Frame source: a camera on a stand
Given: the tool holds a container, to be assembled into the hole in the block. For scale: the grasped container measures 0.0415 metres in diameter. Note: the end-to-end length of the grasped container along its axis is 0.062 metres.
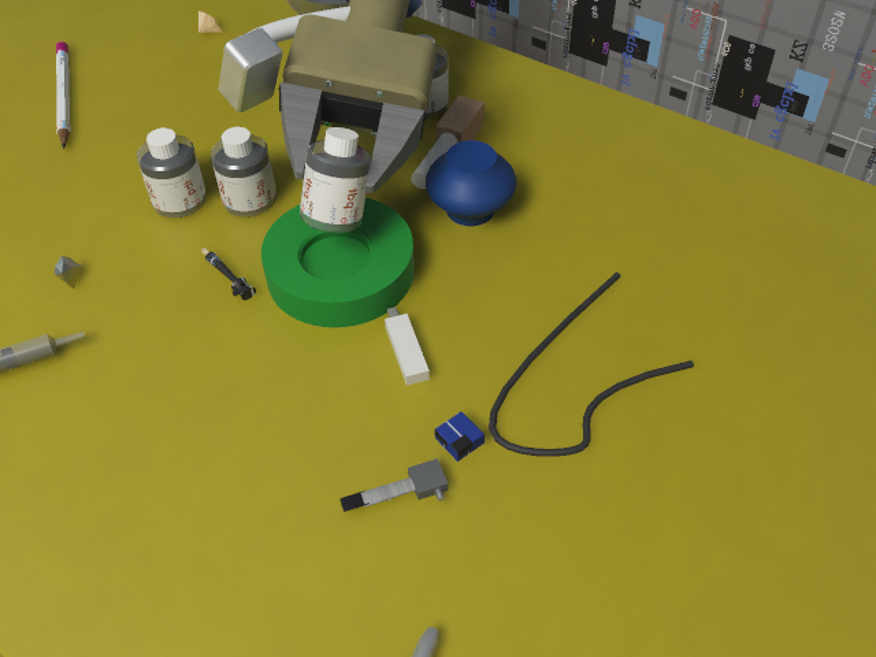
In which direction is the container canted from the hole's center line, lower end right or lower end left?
Left

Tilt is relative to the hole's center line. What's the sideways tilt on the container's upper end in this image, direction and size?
Right, 14°

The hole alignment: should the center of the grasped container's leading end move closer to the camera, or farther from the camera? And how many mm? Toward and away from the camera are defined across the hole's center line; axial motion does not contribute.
Closer, 3.1 mm

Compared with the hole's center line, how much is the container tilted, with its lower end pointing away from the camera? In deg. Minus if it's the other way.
-17

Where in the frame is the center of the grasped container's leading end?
(330, 220)

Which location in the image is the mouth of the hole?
(335, 252)

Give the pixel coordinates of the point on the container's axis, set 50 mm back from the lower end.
(339, 150)

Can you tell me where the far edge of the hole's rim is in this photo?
(331, 228)

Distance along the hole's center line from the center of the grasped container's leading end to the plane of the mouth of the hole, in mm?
27.4 mm

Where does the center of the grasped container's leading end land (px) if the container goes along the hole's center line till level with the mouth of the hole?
(334, 249)
